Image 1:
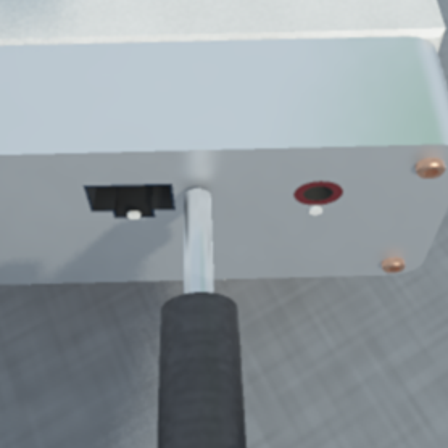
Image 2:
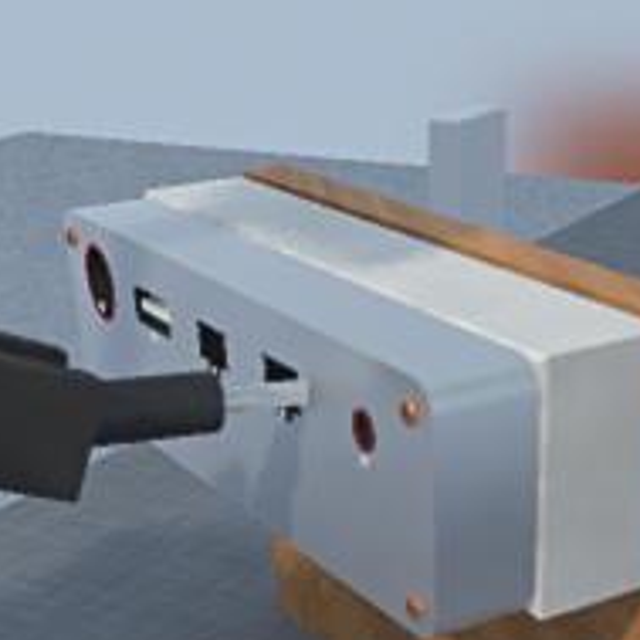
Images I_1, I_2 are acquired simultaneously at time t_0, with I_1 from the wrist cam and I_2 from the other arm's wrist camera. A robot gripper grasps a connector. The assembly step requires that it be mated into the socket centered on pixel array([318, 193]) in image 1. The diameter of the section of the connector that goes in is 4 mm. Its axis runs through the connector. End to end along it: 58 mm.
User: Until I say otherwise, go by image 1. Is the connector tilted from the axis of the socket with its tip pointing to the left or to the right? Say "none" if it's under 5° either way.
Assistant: none
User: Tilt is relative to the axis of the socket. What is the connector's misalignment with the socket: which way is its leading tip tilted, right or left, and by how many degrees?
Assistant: Left, 2 degrees
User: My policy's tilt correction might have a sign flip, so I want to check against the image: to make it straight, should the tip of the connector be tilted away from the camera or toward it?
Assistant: The tip should be tilted toward the camera.
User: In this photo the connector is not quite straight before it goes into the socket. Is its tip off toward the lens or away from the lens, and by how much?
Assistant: Away from the lens, 6°
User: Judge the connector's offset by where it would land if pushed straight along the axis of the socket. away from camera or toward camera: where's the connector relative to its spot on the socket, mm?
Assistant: toward camera, 2.5 mm
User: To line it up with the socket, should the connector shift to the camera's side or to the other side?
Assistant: the other side
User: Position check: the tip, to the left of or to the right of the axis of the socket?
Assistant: left
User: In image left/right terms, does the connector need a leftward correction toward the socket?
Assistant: No
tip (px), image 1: (197, 193)
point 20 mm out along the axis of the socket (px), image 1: (335, 332)
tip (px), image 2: (307, 391)
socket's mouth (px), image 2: (363, 430)
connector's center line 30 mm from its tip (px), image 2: (143, 409)
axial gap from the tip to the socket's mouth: 0.3 mm
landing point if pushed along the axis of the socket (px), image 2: (308, 391)
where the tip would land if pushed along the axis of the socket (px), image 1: (197, 191)
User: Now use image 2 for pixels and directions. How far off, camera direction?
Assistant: 16.4 mm too far from the camera.
